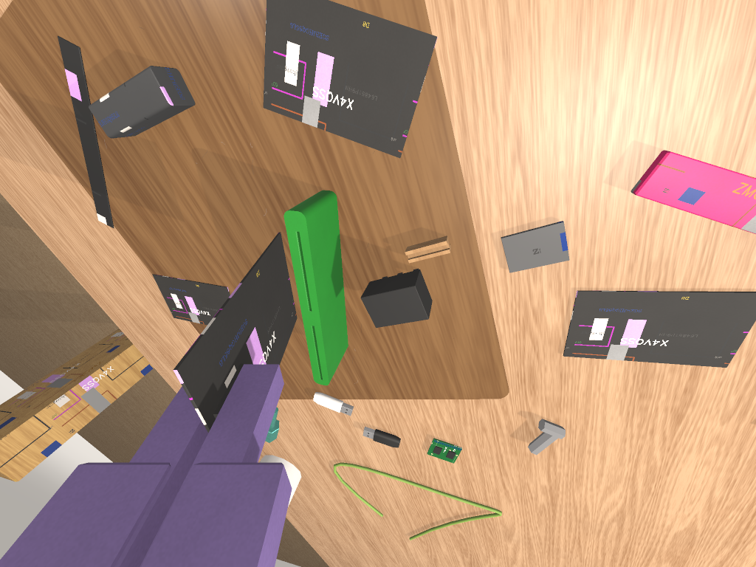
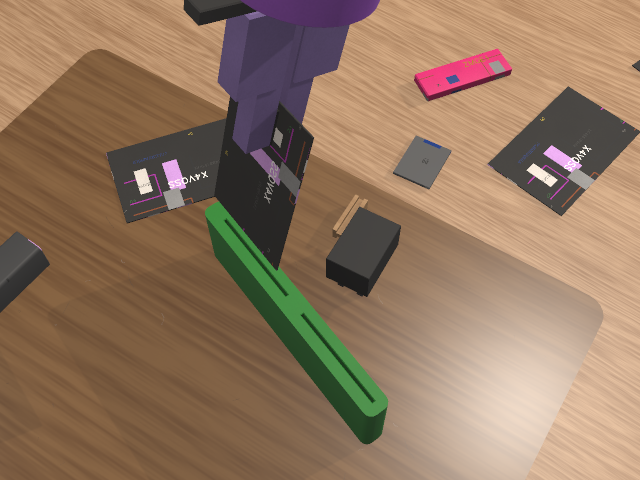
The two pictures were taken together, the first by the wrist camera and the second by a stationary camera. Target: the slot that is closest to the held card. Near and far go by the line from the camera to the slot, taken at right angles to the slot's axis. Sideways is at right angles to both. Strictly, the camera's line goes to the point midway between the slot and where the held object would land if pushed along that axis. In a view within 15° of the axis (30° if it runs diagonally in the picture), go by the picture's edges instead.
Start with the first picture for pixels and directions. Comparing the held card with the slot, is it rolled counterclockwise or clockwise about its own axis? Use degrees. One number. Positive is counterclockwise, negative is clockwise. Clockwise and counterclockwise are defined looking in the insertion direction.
0
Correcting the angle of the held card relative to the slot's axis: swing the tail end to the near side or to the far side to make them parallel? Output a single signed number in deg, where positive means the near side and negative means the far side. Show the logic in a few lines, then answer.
If it were straight, the held card would be seen about 45° from end-on
It's seen about 35° from end-on
Its tail end leans 45 - 35 = 10° to the near side, so its tip points to the far side
Answer: -10
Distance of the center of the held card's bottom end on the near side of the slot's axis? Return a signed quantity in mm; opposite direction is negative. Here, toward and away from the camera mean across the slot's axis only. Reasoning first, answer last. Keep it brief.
The first picture: tip at (289, 278), slot at (304, 275)
The second picture: tip at (244, 231), slot at (255, 256)
Let g be the gap along the axis, d the offset away from the first picture's camera, and s the offset to the right in the first picture
s ≈ -4.6 mm
In the first picture it looks 7.1 mm out along the axis: 0.68 g + 0.73 d + 0.01 s = 7.1
In the second picture it looks 12.5 mm out along the axis: 0.5 g - 0.83 d - 0.26 s = 12.5
Solving: g = 15.3 mm, d = -4.4 mm
Answer: 4.4
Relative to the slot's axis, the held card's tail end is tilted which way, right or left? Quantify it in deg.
11° right
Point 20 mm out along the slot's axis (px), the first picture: (286, 293)
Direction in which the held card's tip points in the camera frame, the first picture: [0.00, -0.53, 0.85]
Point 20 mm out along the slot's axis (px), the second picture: (251, 235)
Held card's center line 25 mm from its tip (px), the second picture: (252, 197)
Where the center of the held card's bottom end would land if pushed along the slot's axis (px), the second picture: (247, 247)
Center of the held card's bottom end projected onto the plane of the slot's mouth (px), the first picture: (302, 265)
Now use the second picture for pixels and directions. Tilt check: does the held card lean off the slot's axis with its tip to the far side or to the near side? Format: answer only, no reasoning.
Near side
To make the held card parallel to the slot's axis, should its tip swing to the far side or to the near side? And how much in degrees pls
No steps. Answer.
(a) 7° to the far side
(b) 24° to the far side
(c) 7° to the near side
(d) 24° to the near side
a
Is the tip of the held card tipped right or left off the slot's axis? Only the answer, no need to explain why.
Left
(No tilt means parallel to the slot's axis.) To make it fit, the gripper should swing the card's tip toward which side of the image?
Right
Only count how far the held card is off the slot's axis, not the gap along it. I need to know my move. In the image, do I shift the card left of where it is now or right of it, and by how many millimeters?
Right of it, 3.1 mm
